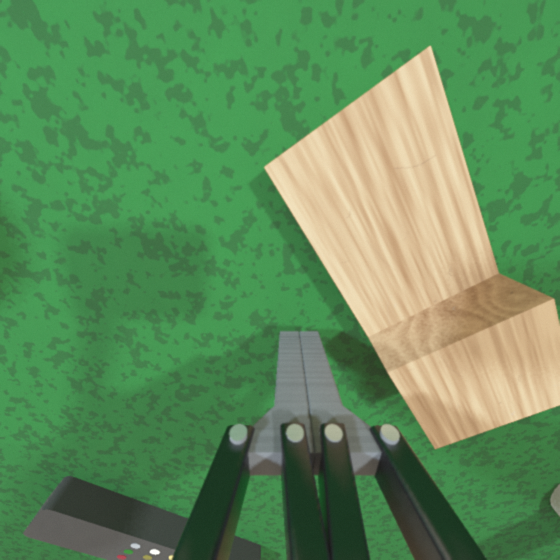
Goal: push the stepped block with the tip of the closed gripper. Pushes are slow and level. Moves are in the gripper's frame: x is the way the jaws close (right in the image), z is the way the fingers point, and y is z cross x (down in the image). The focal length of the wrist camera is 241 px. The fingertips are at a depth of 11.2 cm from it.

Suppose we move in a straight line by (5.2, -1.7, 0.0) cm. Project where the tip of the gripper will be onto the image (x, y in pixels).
(418, 308)

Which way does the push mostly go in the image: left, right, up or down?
right

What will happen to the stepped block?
It slides along with almost no turn.
